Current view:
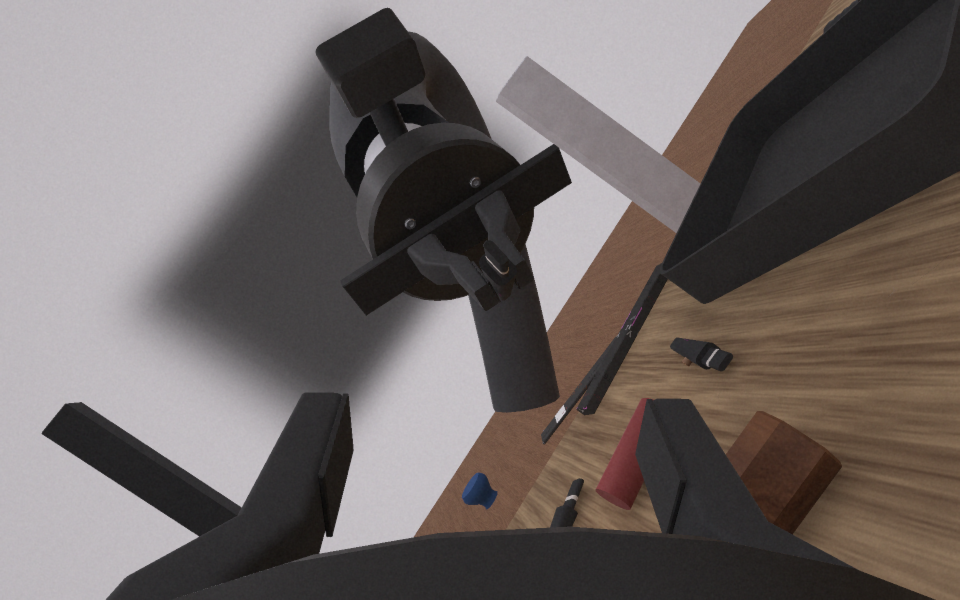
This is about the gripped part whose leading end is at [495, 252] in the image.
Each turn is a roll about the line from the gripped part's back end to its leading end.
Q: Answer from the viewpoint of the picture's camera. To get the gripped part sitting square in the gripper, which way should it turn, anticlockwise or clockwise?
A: Clockwise
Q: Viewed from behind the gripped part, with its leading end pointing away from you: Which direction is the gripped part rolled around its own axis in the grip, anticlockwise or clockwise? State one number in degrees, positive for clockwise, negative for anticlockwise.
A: 9
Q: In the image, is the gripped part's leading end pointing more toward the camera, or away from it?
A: Toward
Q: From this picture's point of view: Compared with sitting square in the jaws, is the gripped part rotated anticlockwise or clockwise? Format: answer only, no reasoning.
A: Anticlockwise
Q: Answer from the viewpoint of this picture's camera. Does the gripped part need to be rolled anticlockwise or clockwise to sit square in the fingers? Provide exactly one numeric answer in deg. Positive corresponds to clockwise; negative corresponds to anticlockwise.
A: 9
